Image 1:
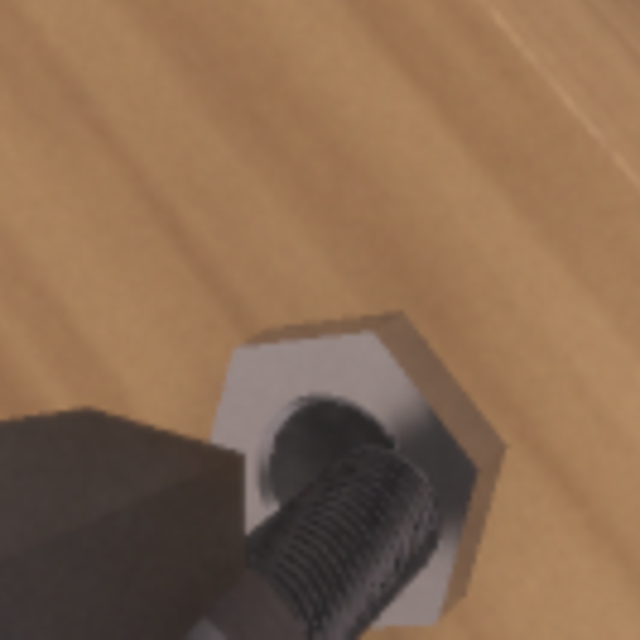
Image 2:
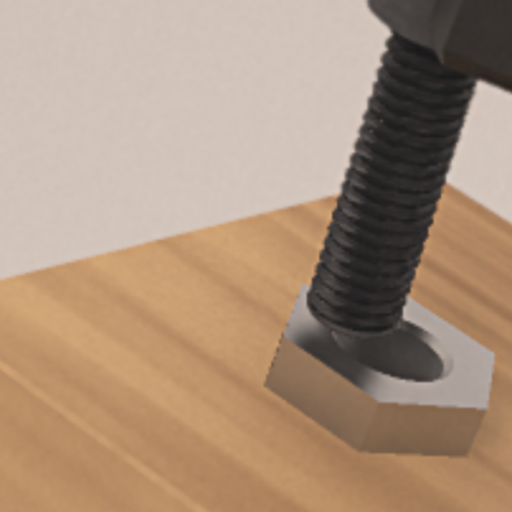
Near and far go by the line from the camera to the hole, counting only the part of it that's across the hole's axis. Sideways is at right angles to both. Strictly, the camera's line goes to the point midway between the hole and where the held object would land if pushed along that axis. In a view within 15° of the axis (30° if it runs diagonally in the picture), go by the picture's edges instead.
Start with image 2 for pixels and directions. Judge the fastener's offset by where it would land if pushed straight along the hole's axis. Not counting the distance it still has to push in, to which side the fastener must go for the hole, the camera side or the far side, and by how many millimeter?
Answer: To the far side, 1 mm.
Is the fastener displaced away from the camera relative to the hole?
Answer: No
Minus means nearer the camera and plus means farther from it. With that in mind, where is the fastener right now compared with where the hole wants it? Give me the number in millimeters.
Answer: -1 mm
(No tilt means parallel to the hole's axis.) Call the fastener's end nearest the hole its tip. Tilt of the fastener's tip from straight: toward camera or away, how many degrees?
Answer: Away, 3°
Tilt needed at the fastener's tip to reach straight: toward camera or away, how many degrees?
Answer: Toward, 3°
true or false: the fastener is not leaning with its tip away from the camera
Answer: false
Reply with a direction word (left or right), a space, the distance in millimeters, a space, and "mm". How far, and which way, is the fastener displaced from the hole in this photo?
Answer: left 4 mm
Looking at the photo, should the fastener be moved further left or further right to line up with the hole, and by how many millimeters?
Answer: Further right, 4 mm
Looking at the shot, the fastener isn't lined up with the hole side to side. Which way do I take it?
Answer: Right
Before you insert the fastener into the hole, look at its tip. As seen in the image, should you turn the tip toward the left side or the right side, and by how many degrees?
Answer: The left side, 3 degrees
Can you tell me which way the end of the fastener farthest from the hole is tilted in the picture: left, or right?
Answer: Left
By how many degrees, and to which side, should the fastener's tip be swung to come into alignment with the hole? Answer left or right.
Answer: 3 degrees, left
